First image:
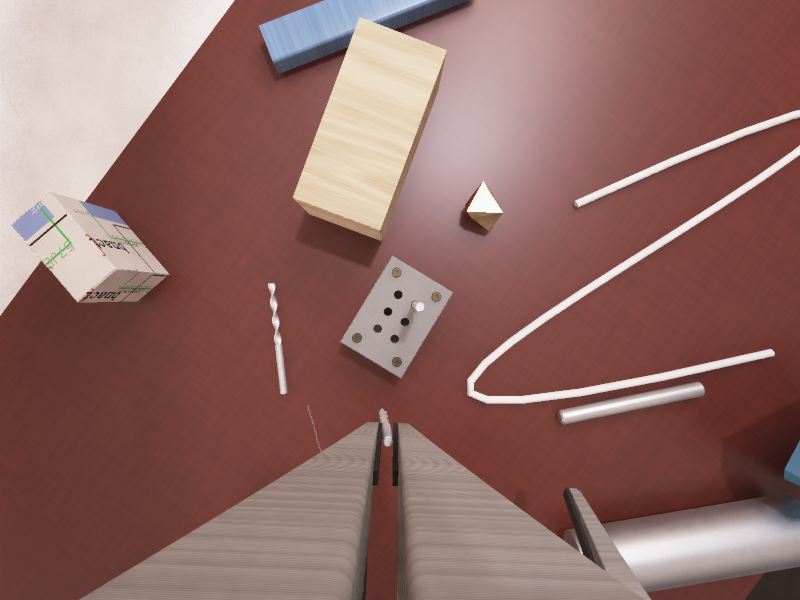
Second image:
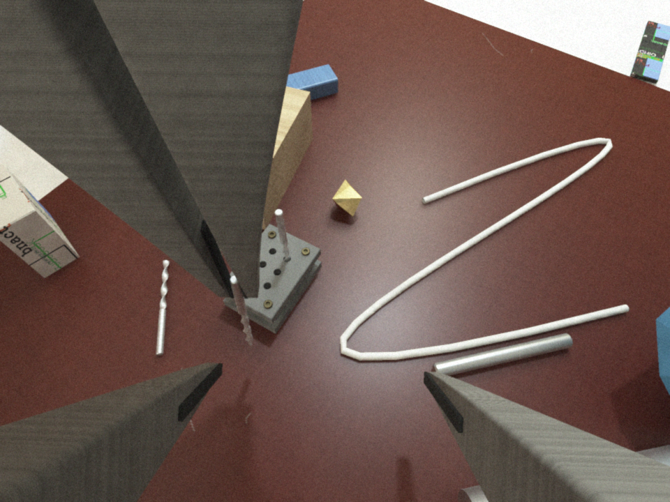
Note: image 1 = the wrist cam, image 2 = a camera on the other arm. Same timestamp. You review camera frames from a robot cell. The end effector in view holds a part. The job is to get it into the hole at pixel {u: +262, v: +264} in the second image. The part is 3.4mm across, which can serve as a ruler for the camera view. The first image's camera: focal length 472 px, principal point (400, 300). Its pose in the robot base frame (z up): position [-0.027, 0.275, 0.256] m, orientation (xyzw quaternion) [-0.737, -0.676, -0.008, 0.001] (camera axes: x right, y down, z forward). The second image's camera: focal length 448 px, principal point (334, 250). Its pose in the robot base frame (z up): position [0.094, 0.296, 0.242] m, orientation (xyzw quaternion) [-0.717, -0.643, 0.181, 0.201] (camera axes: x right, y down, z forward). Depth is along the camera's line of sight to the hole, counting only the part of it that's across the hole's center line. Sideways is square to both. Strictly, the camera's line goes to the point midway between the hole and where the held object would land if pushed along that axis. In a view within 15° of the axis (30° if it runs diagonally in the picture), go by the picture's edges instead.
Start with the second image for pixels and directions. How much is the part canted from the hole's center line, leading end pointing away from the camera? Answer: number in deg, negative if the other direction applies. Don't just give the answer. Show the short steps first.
If it were straight, the part would be seen about 22° from end-on
It's seen about 25° from end-on
Its tail end leans 25 - 22 = 3° away from the camera, so its leading end points toward the camera
So: -3
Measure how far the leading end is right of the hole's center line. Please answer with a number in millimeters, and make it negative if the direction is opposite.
-17.3
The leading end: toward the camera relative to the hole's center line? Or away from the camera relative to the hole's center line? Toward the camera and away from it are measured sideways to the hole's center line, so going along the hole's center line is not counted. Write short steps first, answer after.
Leading end at (250, 342), hole at (262, 264)
Gap along the axis ≈ 6.1 mm
Pushed straight in, it lands at (252, 347)
Its miss has a component of 74.0 px toward the camera
Scale that way ≈ 1.89 px/mm
Offset = 74.0 / 1.89 = 39.2 mm
So: toward
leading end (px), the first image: (382, 411)
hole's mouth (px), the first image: (387, 311)
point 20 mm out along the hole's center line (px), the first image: (387, 313)
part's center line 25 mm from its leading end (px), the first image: (385, 423)
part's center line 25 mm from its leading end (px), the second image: (243, 316)
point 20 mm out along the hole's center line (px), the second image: (256, 242)
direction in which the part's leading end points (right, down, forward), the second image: [-0.05, 0.58, 0.82]
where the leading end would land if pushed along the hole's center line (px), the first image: (383, 408)
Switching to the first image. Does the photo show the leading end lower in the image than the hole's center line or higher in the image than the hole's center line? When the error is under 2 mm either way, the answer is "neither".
lower
